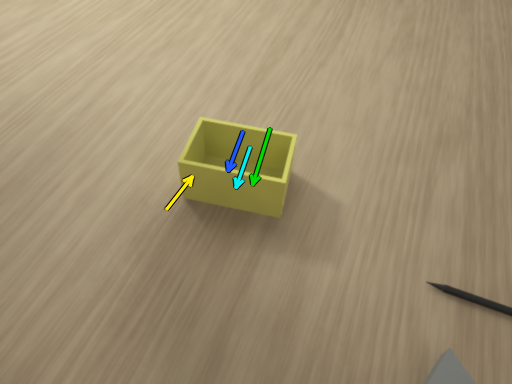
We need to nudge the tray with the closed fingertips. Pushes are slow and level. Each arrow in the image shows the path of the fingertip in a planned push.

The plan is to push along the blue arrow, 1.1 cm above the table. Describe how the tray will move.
It slides, and turns counterclockwise by about 25° (seen from above).

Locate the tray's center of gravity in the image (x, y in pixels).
[239, 169]
